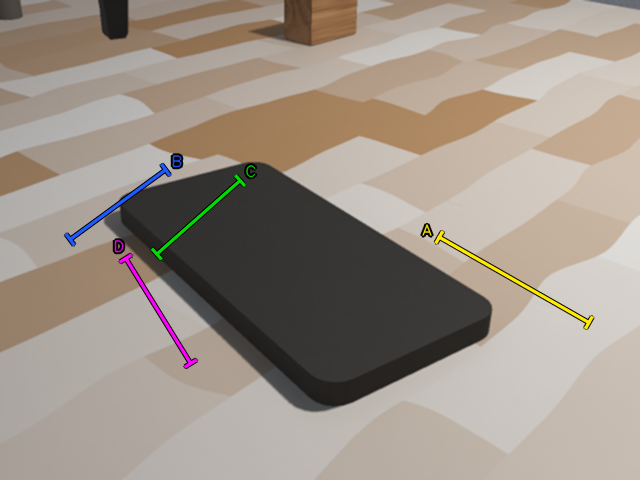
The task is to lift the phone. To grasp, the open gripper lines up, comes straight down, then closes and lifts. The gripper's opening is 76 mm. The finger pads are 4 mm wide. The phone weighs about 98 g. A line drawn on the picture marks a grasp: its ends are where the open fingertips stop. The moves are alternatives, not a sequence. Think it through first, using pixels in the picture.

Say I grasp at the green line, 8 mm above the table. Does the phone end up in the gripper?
Open fingertips: [156, 254] and [240, 180]
Way in: a finger hits the phone at [244, 176].
Answer: No.

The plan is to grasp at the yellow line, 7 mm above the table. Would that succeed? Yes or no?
Open fingertips: [439, 237] and [588, 322]
Way in: clear.
Between the pads: nothing. They close 19 mm to the side of it.
Answer: No
